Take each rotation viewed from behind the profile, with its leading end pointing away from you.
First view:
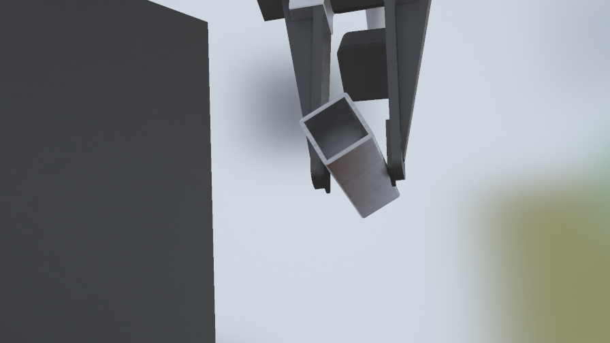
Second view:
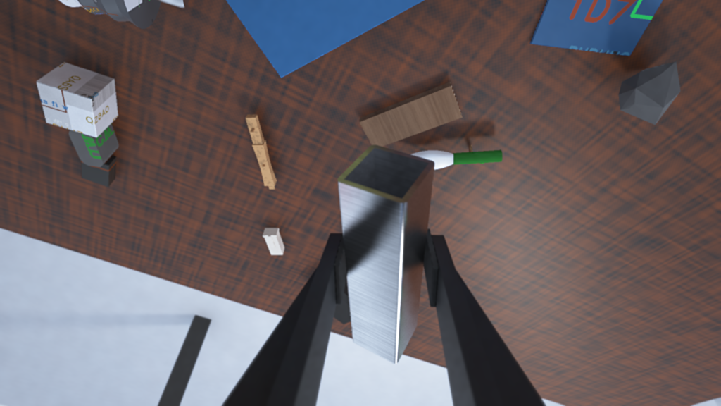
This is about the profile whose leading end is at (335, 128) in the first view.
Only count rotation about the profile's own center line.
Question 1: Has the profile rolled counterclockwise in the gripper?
No
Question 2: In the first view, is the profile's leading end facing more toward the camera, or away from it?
Toward
